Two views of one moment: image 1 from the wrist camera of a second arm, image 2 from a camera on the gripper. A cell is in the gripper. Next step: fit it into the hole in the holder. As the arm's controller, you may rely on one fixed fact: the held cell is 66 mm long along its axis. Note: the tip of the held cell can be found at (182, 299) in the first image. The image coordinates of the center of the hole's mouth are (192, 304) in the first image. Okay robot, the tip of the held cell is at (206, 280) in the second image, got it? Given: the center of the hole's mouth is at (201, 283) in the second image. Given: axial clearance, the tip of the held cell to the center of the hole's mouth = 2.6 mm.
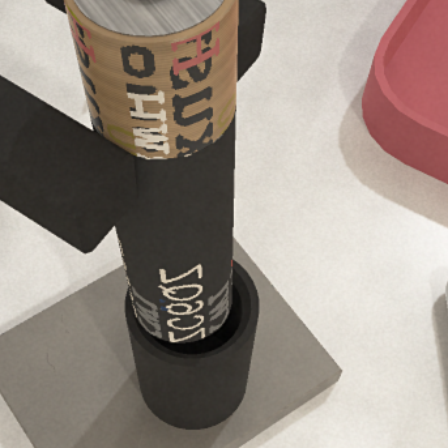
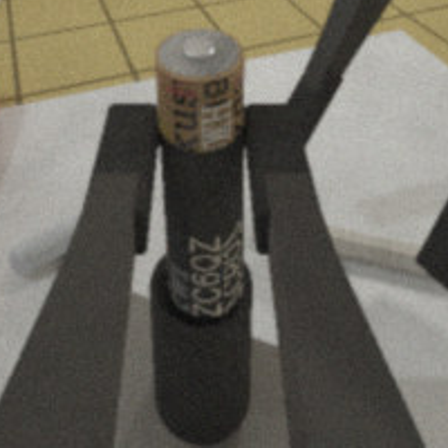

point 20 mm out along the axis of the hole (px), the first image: (191, 247)
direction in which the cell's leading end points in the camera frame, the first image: [0.01, 0.41, 0.91]
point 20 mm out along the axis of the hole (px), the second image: (200, 218)
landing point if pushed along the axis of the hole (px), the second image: (206, 288)
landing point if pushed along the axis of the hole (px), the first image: (182, 306)

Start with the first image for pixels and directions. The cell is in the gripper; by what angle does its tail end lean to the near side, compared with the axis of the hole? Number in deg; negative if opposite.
-2.3

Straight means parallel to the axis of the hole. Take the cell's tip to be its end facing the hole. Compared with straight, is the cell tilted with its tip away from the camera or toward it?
It's tilted with its tip toward the camera.

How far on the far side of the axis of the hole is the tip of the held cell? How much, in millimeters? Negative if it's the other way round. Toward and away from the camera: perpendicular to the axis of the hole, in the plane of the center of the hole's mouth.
-0.2

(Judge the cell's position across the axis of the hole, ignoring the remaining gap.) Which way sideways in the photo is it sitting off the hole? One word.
left

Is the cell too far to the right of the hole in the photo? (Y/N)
N

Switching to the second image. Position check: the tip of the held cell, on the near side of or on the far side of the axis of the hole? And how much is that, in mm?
1.3 mm to the near side
